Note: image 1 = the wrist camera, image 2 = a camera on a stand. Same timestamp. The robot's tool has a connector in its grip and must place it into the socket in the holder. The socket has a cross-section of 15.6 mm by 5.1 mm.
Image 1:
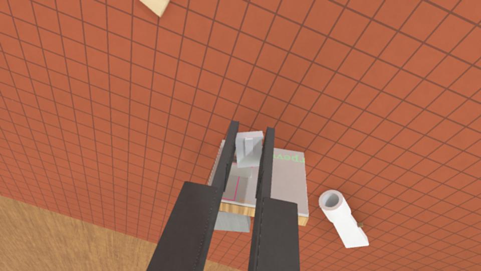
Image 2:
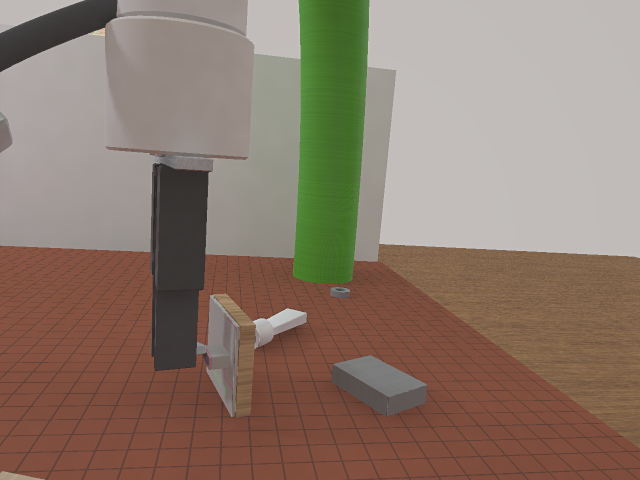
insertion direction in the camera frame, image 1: [-0.07, 0.76, 0.65]
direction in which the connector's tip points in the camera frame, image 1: [0.05, 0.77, 0.64]
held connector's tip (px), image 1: [249, 164]
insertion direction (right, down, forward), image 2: [0.90, 0.00, 0.43]

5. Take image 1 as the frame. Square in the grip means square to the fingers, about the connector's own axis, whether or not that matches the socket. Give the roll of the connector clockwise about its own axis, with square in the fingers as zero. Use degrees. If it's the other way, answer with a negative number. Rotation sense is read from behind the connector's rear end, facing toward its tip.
-12.6

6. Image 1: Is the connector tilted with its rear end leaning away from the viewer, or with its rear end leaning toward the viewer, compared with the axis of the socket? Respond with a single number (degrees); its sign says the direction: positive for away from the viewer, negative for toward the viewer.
0.0

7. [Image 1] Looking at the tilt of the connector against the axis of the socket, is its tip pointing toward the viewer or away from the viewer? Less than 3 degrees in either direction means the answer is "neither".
neither

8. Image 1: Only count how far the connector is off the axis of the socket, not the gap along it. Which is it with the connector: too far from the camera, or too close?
Too close to the camera, 4.3 mm.
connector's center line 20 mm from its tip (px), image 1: [248, 140]
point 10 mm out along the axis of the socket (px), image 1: [241, 148]
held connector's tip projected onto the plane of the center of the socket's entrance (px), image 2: [203, 347]

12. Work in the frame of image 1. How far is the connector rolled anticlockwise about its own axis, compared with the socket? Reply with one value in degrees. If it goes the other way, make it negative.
12.6

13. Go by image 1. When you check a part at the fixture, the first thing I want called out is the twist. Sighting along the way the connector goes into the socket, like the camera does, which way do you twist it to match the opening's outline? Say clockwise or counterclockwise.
clockwise
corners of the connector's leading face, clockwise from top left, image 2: [197, 341], [206, 345], [206, 353], [197, 349]

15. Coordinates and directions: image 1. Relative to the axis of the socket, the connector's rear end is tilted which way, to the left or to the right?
left

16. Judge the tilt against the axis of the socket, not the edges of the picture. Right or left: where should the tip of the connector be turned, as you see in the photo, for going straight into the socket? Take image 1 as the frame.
left
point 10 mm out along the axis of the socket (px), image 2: [188, 359]
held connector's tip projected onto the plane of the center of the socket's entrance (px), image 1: [249, 165]
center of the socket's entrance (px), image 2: [205, 357]
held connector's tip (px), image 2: [201, 347]
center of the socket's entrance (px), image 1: [239, 159]
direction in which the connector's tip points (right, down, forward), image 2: [0.84, -0.01, 0.53]

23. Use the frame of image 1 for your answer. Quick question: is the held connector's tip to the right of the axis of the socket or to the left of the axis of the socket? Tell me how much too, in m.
right, 0.0063 m
